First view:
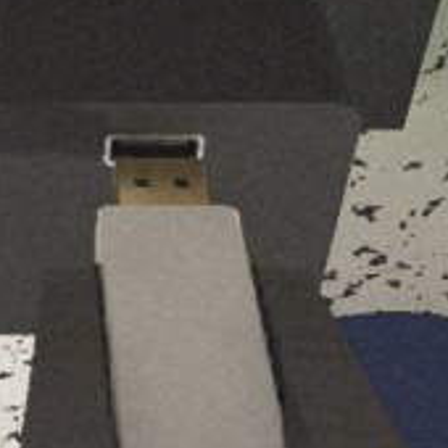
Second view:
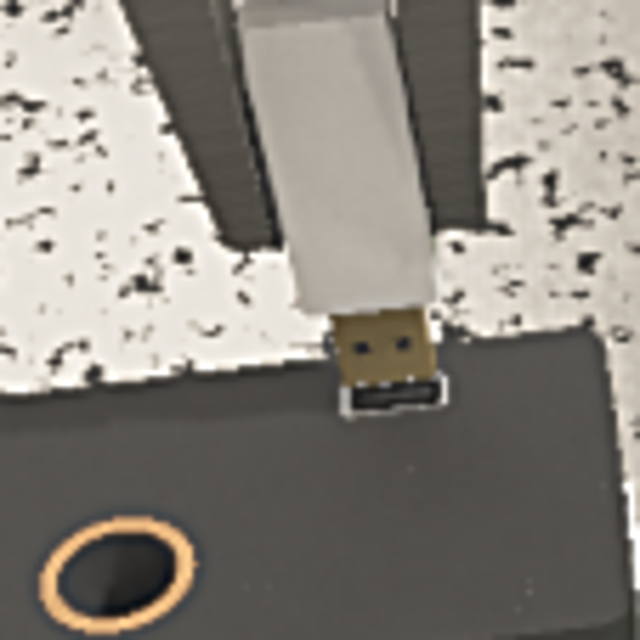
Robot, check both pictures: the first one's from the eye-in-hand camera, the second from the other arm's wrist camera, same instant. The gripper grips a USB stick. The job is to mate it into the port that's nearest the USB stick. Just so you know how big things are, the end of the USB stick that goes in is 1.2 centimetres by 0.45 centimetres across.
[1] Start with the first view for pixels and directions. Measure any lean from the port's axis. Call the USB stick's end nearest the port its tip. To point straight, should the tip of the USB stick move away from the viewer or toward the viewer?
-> toward
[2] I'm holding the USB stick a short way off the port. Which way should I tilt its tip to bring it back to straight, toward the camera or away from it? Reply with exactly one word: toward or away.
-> toward
